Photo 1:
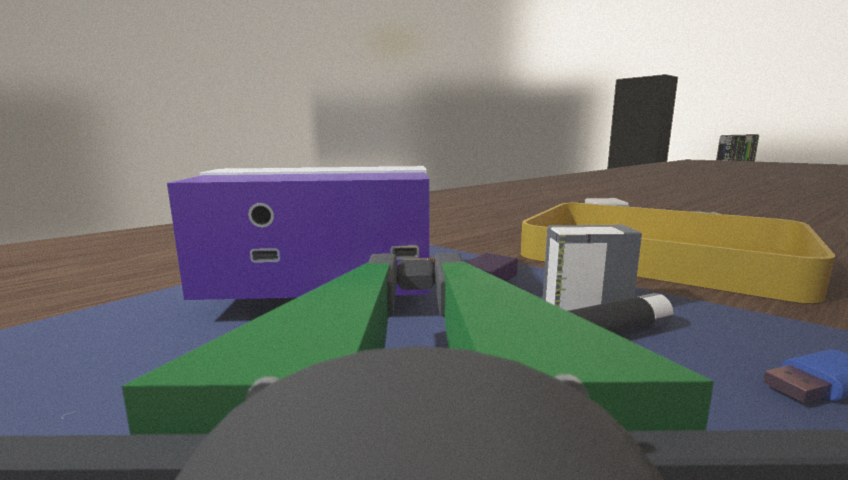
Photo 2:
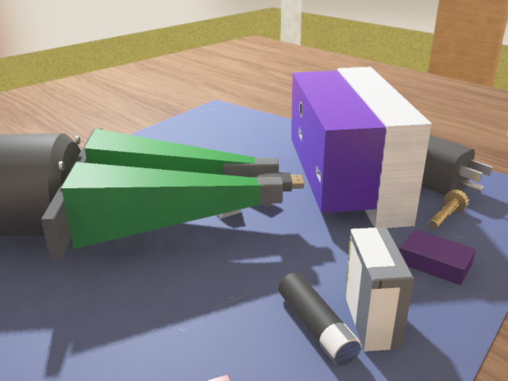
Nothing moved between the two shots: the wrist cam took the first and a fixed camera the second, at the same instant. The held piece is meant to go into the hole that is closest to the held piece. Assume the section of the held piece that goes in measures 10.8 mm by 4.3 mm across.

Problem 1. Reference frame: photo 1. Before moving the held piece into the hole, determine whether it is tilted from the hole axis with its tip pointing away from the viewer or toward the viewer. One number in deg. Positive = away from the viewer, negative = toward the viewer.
1
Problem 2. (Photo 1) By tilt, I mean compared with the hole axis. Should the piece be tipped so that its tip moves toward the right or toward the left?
Its tip should move toward the left.
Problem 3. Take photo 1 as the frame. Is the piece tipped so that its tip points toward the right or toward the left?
Its tip points toward the right.
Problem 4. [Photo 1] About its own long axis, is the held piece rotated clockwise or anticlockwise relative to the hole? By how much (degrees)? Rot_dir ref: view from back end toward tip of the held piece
0°
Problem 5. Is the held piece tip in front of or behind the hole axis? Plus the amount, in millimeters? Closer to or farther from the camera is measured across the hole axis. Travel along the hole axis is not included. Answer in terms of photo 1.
Behind, 2 mm
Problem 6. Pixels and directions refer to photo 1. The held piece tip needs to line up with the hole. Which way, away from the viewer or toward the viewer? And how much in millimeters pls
Toward, 2 mm
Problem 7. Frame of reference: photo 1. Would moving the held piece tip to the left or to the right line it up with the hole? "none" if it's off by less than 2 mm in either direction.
Left
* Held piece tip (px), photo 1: (415, 262)
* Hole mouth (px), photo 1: (404, 252)
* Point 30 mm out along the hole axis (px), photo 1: (406, 274)
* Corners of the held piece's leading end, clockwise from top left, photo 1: (402, 258), (428, 257), (428, 267), (403, 267)
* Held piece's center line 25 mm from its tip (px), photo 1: (415, 281)
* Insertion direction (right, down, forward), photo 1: [-0.04, -0.24, 0.97]
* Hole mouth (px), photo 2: (318, 174)
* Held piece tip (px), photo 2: (302, 181)
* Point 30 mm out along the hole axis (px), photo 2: (267, 177)
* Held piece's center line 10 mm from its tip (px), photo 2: (285, 181)
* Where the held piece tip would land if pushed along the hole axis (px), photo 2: (319, 180)
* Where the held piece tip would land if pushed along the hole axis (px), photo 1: (414, 256)
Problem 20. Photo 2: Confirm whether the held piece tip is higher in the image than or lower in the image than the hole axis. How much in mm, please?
Lower, 4 mm
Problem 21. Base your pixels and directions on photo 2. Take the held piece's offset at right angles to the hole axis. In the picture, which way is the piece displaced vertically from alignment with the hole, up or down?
Down
